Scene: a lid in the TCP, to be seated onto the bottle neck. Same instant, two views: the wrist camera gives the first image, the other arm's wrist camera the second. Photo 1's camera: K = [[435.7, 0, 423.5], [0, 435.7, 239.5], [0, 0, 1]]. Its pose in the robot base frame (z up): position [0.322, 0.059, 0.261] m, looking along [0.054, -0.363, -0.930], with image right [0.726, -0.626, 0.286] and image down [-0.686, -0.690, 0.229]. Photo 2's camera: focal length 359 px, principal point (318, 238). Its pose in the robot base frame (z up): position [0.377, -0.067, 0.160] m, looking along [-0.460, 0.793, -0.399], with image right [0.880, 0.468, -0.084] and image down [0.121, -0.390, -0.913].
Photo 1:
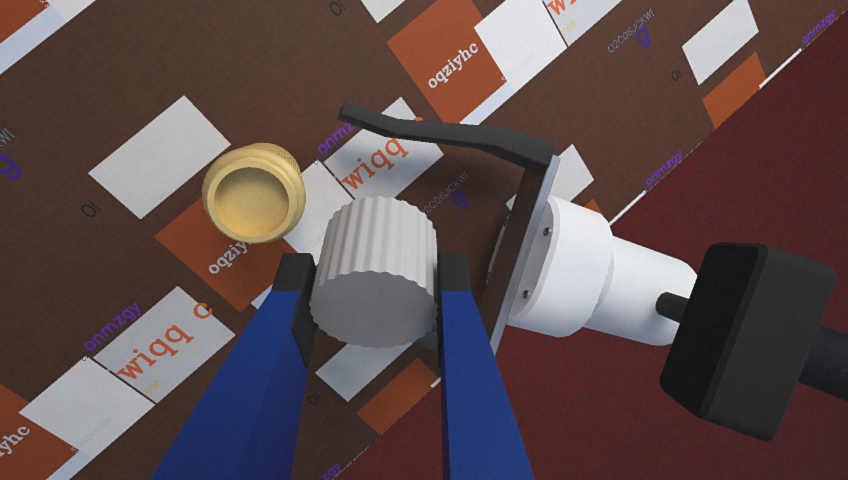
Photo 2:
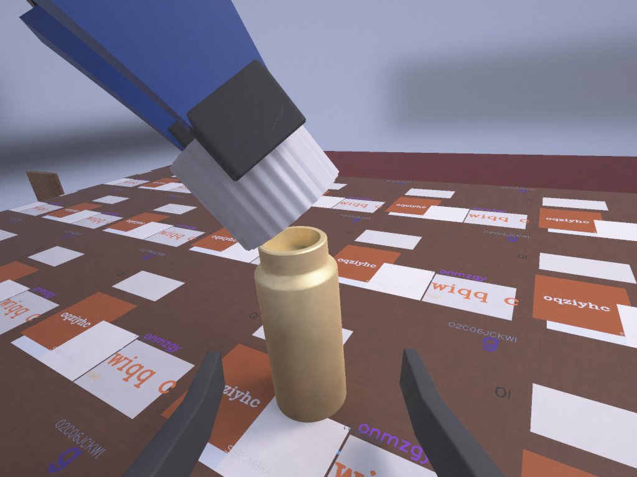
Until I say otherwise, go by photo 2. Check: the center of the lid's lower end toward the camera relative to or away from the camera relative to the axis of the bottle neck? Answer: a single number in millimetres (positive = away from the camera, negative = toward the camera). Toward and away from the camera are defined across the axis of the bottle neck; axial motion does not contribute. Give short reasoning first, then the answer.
Leading end at (291, 209), bottle neck at (292, 238)
Gap along the axis ≈ 27.1 mm
Pushed straight on, it lands at (300, 288)
Its miss has a component of 49.2 px toward the camera
Scale that way ≈ 1.19 px/mm
Offset = 49.2 / 1.19 = 41.3 mm
Final answer: -41.3
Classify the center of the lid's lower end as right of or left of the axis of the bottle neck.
Right
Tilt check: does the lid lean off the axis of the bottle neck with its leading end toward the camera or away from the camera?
Toward
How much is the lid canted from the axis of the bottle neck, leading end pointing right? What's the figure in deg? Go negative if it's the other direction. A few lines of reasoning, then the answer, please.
Leading end at (291, 209)
10 mm back along its center line: (268, 183)
If it were straight, that would be at (287, 175)
The difference has a component of 19.5 px left
At about 3.53 px/mm, that's 19.5 / 3.53 = 5.5 mm
Its rear end leans asin(5.5 / 10) = 33° that way, so its leading end points right
Final answer: +33
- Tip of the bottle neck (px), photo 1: (252, 202)
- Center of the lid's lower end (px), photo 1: (381, 239)
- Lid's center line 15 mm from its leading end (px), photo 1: (378, 274)
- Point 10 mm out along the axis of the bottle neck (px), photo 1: (249, 207)
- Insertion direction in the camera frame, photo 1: [-0.29, -0.23, 0.93]
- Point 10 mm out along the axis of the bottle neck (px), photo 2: (289, 216)
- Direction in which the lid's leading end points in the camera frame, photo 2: [0.63, 0.73, 0.27]
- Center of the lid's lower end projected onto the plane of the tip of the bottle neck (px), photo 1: (367, 222)
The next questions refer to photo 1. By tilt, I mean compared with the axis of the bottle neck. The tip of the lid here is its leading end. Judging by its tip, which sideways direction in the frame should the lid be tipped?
Left
